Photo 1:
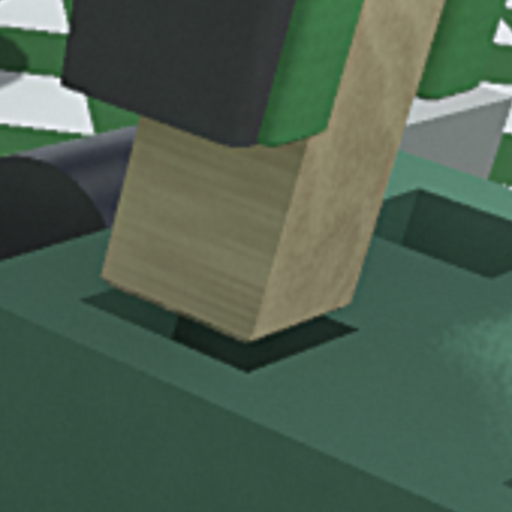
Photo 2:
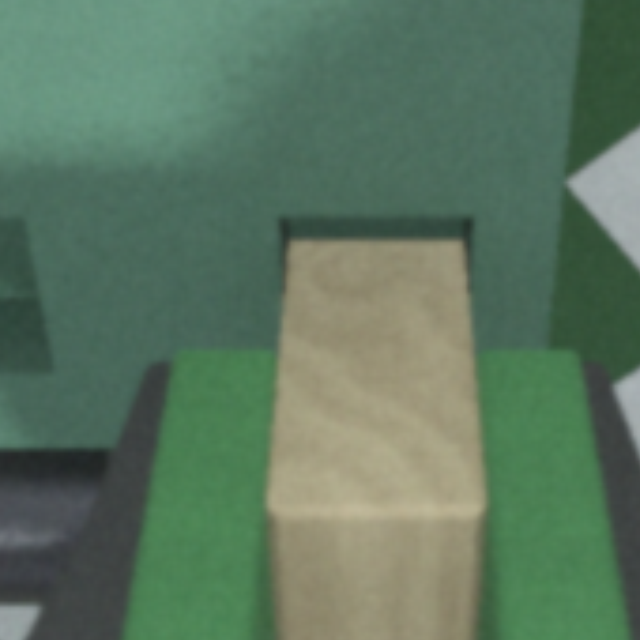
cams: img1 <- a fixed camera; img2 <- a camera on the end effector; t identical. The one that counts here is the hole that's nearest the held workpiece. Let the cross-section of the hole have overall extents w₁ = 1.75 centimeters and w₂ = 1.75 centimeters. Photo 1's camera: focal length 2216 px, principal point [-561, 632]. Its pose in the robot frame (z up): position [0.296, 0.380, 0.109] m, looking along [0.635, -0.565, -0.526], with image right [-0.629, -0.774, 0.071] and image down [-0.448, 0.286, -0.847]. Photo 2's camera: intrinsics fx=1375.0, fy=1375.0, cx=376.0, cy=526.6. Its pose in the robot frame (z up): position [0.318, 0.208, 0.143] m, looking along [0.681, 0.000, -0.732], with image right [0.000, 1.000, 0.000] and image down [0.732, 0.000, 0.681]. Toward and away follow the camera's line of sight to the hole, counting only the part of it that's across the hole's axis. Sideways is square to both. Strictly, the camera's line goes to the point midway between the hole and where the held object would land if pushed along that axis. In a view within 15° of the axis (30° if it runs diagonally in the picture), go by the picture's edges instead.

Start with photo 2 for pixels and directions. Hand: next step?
It's lined up and straight, so push it straight in.

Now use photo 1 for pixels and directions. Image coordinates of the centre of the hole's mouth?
[218, 314]

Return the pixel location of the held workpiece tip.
[223, 297]

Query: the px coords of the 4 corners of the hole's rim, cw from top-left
[77, 299], [192, 262], [359, 329], [247, 373]

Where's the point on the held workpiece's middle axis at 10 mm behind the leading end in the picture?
[253, 189]

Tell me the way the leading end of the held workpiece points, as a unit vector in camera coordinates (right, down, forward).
[-0.07, 0.85, 0.53]

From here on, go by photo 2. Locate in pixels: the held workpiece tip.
[376, 308]

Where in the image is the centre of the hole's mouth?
[376, 298]

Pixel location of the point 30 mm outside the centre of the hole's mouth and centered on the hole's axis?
[376, 514]

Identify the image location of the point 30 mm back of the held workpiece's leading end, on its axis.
[376, 529]

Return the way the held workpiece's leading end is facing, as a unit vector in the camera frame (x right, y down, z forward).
[0.00, -0.68, 0.73]

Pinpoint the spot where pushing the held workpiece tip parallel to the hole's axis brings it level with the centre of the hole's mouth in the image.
[376, 298]

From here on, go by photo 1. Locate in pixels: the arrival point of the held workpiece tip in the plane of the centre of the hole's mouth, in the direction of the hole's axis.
[218, 314]
